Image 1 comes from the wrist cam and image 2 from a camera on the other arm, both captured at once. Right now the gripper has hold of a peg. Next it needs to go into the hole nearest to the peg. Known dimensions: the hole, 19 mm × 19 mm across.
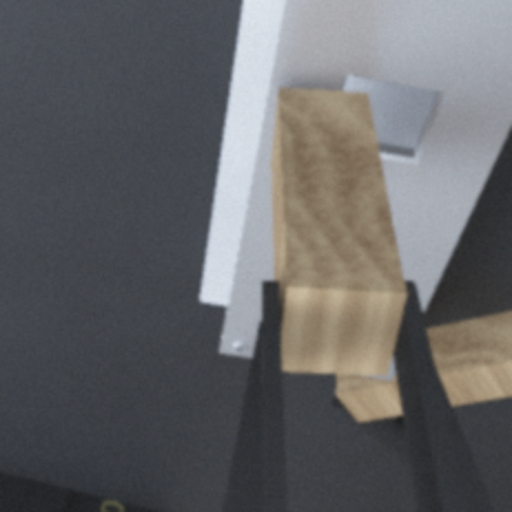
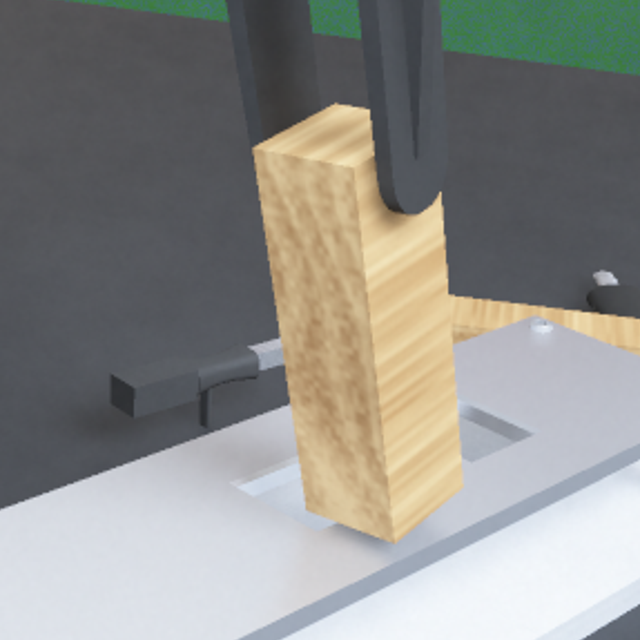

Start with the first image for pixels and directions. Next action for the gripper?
Swing the peg's back end 6.5° left and 10.4° away from the camera, pivoting on its leading end. Turn it 4.1° clockwise, as seen from its back end. Move the peg 0.013 m right. Then slide it straight in.

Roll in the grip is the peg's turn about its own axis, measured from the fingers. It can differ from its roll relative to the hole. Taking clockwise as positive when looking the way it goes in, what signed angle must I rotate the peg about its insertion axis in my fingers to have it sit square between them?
-3.6°

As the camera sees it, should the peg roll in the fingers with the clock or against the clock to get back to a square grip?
against the clock
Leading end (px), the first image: (318, 128)
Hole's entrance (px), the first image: (382, 121)
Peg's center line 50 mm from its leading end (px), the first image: (334, 285)
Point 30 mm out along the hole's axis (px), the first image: (378, 227)
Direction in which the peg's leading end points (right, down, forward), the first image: [0.00, -0.65, 0.76]
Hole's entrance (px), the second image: (315, 488)
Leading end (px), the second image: (384, 499)
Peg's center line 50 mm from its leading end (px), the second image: (352, 211)
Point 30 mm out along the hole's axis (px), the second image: (330, 321)
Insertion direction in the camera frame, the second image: [-0.07, 0.86, 0.50]
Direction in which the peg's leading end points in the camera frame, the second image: [0.13, 0.81, 0.57]
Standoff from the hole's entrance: 0.003 m
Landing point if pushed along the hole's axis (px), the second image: (383, 513)
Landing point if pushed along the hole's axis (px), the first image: (318, 119)
